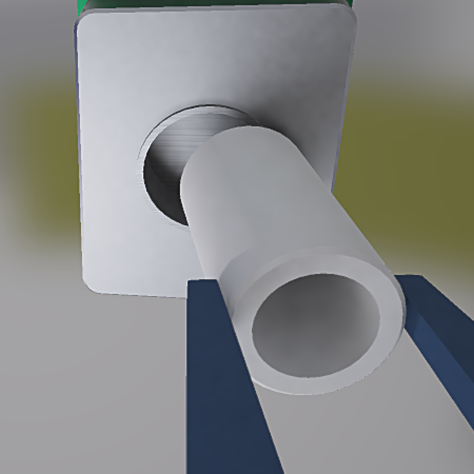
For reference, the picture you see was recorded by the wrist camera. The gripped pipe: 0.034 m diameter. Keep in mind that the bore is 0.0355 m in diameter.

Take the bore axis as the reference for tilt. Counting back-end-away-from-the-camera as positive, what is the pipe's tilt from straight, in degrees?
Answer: -2 degrees
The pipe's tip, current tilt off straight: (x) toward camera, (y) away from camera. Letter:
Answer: y
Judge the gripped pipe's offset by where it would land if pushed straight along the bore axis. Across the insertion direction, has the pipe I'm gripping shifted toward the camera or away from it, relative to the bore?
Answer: It has shifted away from the camera.
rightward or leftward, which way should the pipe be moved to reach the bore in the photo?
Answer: leftward
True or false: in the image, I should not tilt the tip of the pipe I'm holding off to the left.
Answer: True
